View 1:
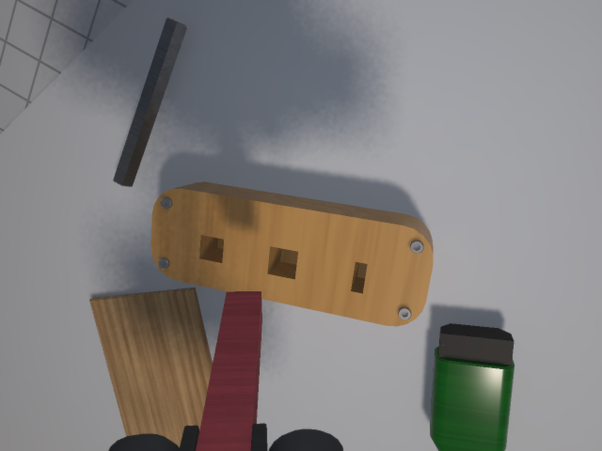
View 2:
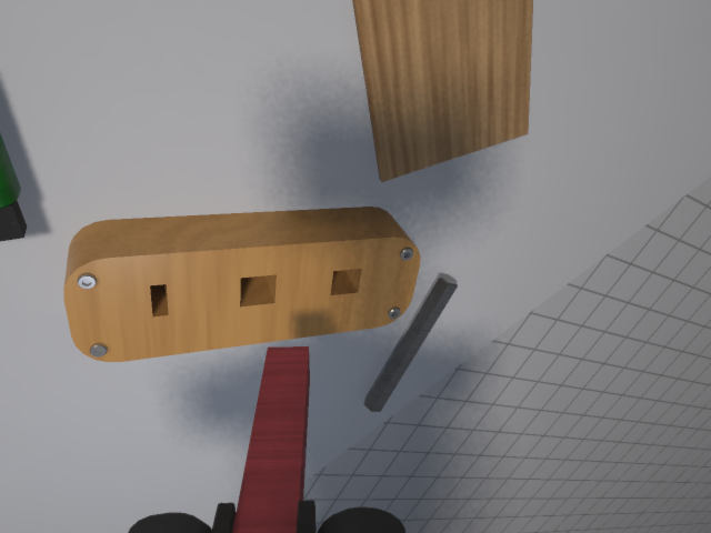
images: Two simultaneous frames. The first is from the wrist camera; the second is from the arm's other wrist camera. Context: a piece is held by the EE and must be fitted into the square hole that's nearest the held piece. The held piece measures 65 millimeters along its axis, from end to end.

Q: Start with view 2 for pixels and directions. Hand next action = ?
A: Tilt the piece's tail end 14° to the right and 15° away from the viewer, pivoting on its tip. Turn it 5° clockwise, as seen from its tail end. Shift the piece 1.2 mm to the left and 2.3 mm away from the viewer. Then push it straight in.
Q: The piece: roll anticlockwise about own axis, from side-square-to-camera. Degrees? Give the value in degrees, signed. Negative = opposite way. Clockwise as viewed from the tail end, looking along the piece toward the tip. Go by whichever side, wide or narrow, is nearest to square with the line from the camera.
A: 8
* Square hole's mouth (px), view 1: (282, 262)
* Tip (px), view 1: (244, 306)
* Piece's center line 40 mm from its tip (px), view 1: (229, 431)
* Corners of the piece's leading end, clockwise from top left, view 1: (226, 291), (261, 291), (262, 320), (228, 320)
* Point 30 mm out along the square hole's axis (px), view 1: (248, 295)
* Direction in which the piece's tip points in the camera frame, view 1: [-0.04, -0.40, 0.91]
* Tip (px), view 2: (289, 364)
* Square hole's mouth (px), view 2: (258, 290)
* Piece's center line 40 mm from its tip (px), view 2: (271, 512)
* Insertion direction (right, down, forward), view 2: [-0.33, -0.55, 0.77]
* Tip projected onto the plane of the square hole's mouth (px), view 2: (260, 282)
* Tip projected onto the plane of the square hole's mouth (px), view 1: (280, 270)
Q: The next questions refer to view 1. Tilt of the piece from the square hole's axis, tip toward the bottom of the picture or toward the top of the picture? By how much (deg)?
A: Up, 11°
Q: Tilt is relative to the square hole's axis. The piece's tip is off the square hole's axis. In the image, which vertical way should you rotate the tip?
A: Down
